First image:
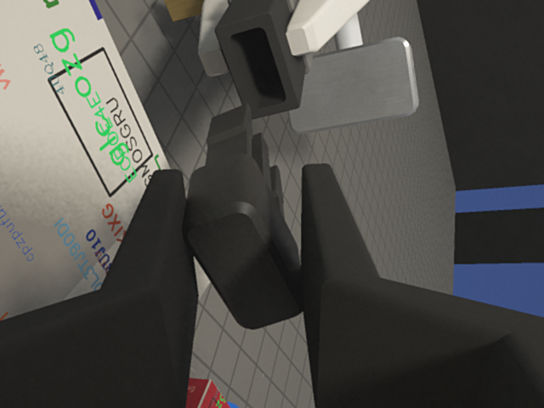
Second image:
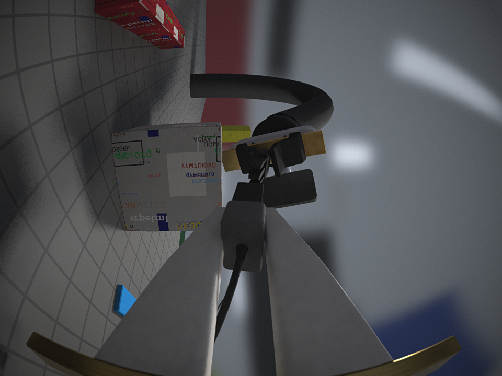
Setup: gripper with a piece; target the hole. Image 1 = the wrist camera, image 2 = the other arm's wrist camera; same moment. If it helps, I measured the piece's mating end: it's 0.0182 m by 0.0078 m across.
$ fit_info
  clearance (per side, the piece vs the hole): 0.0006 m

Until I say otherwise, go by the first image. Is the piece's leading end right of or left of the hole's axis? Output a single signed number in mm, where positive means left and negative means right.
-2.5
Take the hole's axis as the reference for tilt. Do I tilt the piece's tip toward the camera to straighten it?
Yes.
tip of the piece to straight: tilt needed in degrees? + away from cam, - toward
-5°
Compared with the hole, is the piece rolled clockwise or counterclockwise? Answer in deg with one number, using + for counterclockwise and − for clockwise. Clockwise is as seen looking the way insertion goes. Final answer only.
5
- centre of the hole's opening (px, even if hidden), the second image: [250, 202]
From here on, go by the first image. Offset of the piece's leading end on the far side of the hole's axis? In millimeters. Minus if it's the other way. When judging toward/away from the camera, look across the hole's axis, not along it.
3.3
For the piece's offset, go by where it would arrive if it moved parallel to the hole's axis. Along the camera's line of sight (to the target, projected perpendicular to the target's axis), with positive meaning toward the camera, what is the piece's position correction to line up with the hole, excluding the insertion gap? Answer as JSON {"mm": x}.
{"mm": 3.3}
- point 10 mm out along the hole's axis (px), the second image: [251, 195]
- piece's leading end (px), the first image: [246, 145]
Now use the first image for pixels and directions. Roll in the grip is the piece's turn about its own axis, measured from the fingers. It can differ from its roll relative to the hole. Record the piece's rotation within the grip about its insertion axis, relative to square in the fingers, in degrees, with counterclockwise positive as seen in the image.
+21°
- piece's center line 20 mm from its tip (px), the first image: [246, 200]
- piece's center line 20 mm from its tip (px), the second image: [259, 168]
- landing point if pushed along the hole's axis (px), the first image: [264, 85]
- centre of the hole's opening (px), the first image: [258, 69]
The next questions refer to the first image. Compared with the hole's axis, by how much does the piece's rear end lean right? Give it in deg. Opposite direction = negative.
7
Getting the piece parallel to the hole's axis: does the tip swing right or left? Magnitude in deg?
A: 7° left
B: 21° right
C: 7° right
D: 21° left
C
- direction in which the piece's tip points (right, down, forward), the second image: [-0.25, 0.40, -0.88]
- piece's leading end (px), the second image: [253, 177]
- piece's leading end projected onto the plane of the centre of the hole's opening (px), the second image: [250, 195]
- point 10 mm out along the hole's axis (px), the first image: [252, 86]
